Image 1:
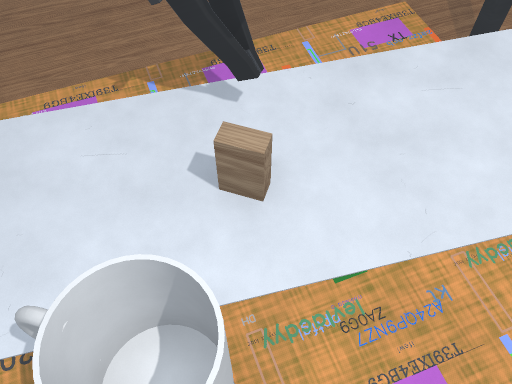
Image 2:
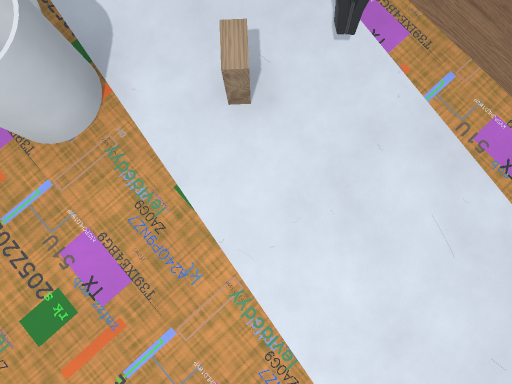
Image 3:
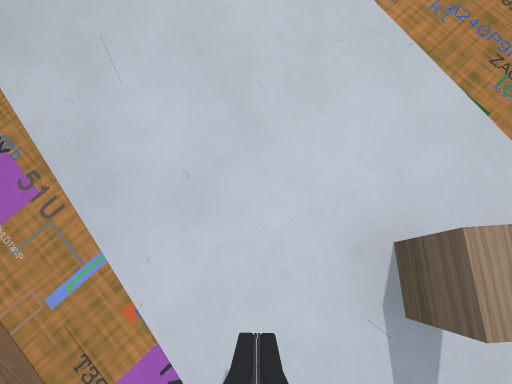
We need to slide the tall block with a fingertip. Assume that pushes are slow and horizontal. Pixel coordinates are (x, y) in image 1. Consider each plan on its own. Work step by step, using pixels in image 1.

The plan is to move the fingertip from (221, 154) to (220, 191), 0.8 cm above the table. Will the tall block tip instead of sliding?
Center of mass: (244, 163)
The push is 0.8 cm up, and the edge of the base is 2.0 cm past the center of mass.
Tipping takes table friction over about 2.5, and most tables have less.
Answer: No.

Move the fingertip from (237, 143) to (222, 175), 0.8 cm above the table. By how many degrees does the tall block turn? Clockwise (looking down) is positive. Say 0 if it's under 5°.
Center of mass: (244, 163)
Looking along the push, its line passes 2.0 cm right of the center of mass.
Pushing on the right turns it counterclockwise.
Answer: -41
